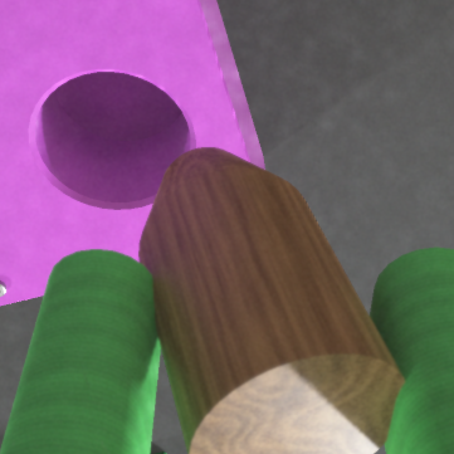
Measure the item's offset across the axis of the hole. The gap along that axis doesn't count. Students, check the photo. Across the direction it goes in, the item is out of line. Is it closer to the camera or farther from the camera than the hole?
Closer
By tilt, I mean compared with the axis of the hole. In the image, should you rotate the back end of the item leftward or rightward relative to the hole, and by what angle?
Leftward, 12.0°
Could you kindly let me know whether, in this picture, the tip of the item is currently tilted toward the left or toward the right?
The tip is tilted toward the left.
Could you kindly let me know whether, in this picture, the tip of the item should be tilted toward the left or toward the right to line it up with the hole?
The tip should be tilted toward the right.
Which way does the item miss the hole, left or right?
right
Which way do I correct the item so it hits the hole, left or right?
left
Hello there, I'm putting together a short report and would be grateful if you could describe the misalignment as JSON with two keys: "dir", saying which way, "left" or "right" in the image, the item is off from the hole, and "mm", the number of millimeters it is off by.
{"dir": "right", "mm": 14.6}
